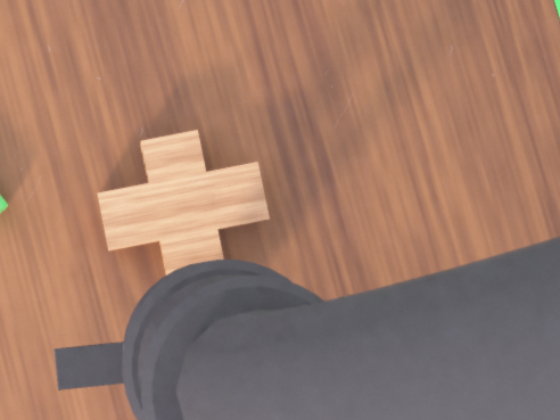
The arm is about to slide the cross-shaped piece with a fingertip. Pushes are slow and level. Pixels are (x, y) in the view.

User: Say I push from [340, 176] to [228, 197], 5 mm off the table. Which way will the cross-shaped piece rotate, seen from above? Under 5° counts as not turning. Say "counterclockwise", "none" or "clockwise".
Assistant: none
